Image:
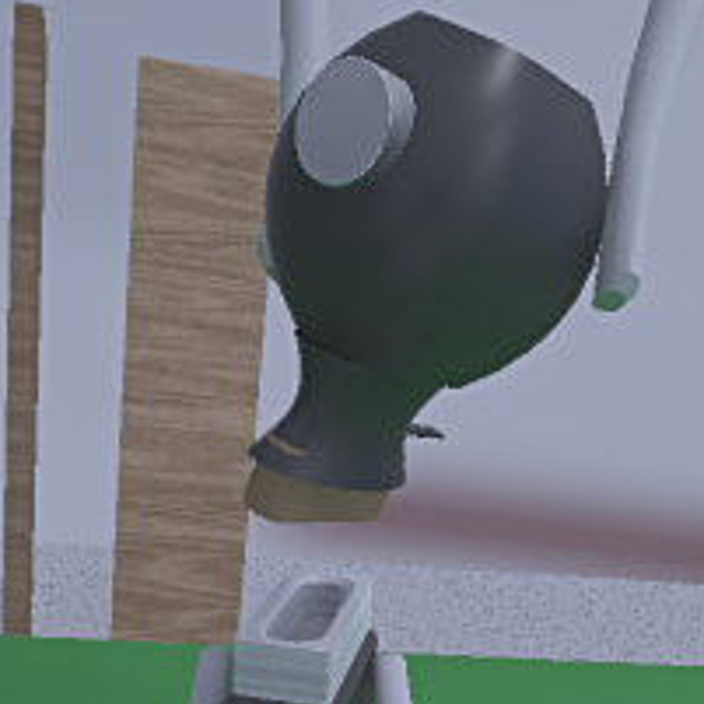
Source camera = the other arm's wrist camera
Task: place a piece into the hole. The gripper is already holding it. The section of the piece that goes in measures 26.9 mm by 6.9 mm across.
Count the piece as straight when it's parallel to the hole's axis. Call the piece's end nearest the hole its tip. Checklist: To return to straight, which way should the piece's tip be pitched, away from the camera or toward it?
The tip should be pitched 4° toward the camera.
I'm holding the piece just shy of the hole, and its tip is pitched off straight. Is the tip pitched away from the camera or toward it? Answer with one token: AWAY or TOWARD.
AWAY
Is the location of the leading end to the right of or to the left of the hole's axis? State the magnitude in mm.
0 mm
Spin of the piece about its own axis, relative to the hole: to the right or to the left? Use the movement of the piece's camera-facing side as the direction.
Left
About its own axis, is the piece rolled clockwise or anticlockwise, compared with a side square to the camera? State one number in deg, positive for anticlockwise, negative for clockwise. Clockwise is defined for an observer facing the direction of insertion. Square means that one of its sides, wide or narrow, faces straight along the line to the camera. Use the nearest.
-33
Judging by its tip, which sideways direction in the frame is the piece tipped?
Left
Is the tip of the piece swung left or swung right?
It's swung left.
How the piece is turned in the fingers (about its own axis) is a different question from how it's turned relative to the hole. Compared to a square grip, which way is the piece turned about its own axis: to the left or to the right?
Left
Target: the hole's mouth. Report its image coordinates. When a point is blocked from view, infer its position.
(310, 605)
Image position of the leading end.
(312, 510)
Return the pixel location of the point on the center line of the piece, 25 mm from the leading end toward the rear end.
(389, 332)
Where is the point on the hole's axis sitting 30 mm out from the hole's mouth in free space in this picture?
(323, 388)
